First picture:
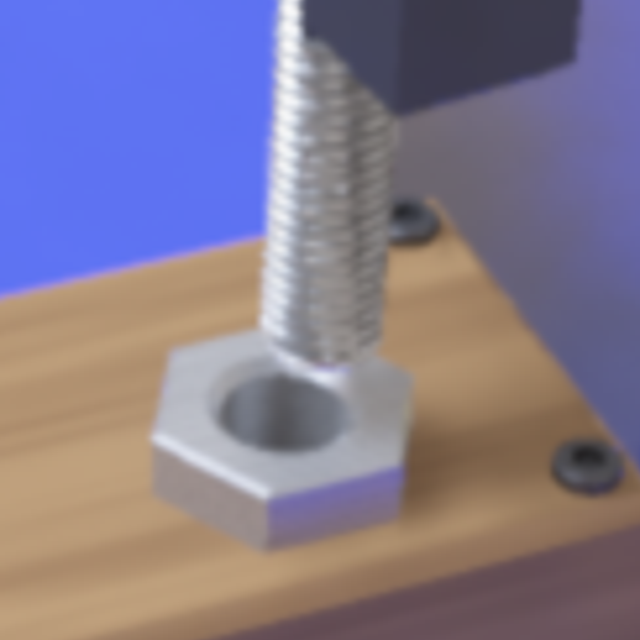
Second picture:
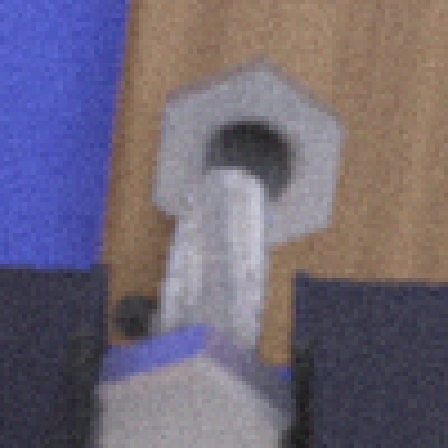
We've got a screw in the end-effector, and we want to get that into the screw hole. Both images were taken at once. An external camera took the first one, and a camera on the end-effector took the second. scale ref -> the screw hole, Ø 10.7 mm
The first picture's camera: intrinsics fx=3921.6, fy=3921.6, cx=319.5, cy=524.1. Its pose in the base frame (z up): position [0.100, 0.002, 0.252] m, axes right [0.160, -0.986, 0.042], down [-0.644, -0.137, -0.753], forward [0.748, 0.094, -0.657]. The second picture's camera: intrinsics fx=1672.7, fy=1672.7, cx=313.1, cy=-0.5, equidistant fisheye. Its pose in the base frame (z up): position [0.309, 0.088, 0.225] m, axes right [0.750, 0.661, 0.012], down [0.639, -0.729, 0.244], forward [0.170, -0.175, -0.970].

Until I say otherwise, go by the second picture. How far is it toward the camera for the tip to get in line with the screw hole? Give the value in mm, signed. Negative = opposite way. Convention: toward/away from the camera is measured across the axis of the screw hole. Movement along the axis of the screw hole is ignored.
+2.2
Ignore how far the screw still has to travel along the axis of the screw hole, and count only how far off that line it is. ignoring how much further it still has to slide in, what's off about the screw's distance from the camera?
it's too far
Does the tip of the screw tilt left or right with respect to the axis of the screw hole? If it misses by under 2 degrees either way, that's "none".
none
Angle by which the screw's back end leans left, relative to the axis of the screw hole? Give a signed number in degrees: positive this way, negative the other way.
+1
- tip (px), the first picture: (322, 335)
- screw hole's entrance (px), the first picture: (285, 403)
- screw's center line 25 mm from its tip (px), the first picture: (337, 84)
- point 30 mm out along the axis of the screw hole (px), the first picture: (299, 102)
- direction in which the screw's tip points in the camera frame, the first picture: [-0.05, 0.74, 0.68]
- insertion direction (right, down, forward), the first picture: [-0.04, 0.75, 0.66]
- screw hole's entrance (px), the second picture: (247, 168)
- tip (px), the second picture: (228, 209)
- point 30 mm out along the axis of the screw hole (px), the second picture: (239, 274)
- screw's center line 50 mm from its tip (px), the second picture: (191, 425)
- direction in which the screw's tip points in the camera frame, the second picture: [0.01, -0.23, 0.97]
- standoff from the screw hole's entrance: 7.6 mm
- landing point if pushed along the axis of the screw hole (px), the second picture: (230, 185)
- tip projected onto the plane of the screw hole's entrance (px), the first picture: (318, 408)
